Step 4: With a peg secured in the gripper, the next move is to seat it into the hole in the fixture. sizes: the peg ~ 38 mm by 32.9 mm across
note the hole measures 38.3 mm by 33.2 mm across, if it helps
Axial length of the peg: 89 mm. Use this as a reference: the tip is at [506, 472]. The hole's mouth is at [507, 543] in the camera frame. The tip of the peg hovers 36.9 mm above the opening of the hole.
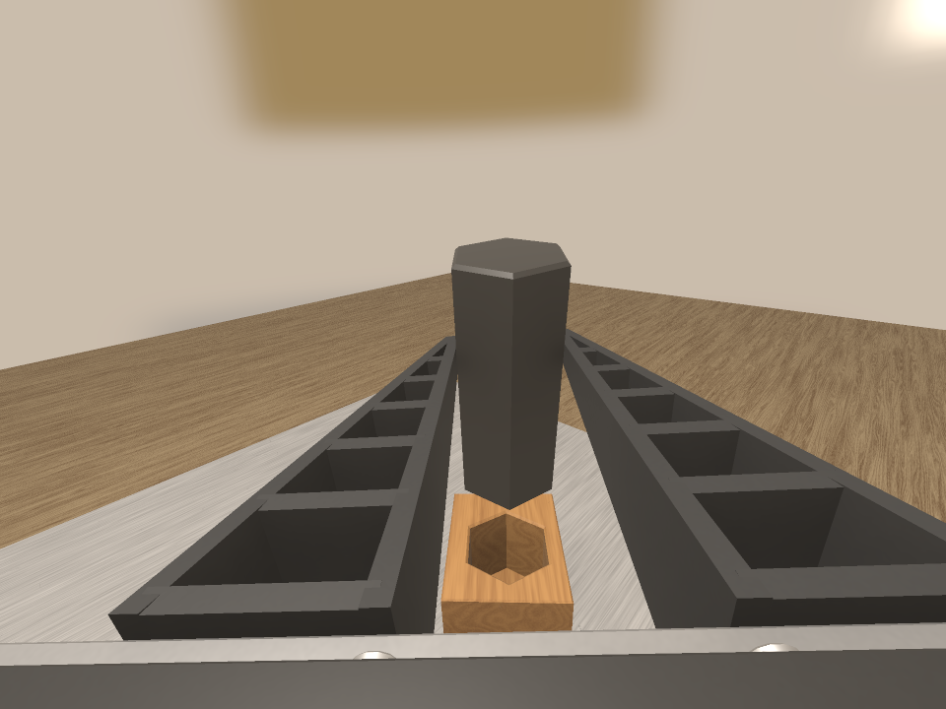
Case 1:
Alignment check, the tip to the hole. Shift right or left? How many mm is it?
0 mm
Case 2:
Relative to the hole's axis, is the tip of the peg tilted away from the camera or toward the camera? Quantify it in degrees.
8.8 degrees away
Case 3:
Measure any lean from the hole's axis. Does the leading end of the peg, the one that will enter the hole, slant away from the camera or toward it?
away
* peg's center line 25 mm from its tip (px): [507, 423]
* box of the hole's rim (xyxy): [468, 513, 548, 579]
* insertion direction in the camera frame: [0.04, 0.93, 0.36]
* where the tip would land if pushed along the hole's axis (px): [507, 543]
